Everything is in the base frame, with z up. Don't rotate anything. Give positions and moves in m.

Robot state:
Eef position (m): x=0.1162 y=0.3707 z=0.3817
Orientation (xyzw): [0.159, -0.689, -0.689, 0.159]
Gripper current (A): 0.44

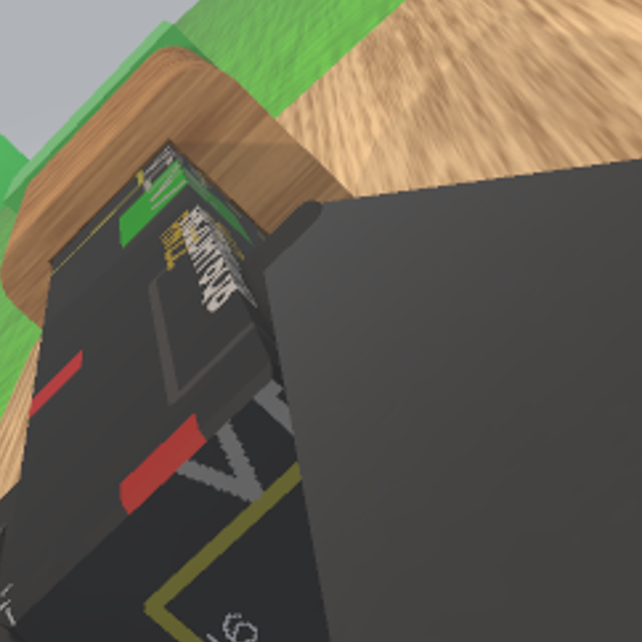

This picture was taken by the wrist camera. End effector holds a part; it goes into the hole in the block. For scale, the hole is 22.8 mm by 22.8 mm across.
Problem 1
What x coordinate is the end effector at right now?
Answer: 0.1162 m
